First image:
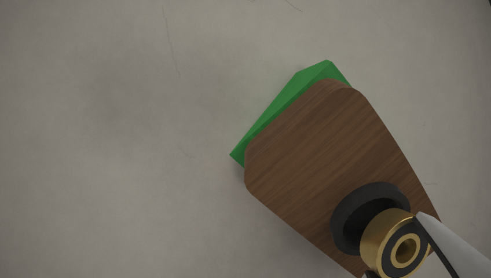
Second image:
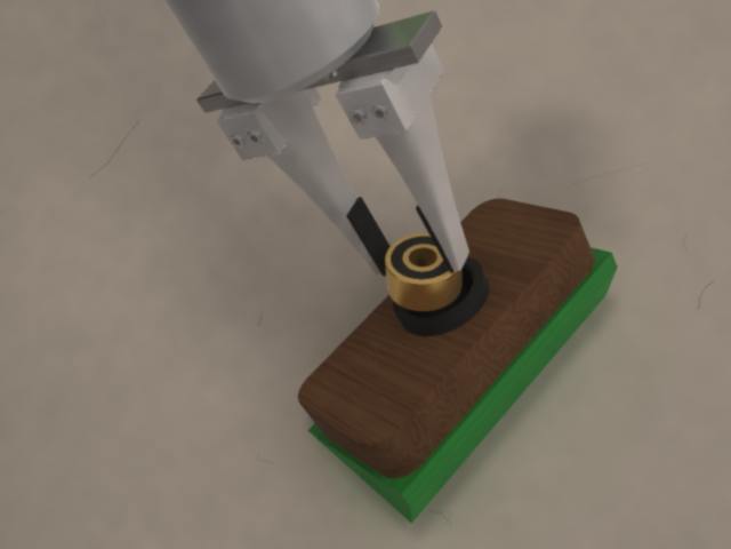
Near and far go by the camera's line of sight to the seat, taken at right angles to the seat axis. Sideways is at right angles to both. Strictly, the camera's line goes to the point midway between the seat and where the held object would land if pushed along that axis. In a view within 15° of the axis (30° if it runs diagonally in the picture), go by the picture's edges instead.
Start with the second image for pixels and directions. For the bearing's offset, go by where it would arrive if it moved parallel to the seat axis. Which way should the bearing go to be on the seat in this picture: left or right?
right
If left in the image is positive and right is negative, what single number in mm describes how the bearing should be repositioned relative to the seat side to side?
-3.5 mm
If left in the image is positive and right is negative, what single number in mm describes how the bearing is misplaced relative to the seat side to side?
+3.5 mm
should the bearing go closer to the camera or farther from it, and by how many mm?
farther from the camera, 3.8 mm
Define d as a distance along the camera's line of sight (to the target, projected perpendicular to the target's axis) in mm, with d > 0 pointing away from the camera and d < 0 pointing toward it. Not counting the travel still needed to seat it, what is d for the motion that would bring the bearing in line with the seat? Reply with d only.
3.8
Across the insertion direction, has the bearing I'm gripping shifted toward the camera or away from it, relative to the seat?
It has shifted toward the camera.
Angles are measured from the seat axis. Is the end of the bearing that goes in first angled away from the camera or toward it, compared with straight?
away
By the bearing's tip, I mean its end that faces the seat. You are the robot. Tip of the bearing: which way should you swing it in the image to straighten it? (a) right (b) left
a
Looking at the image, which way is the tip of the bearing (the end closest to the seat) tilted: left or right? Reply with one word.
left
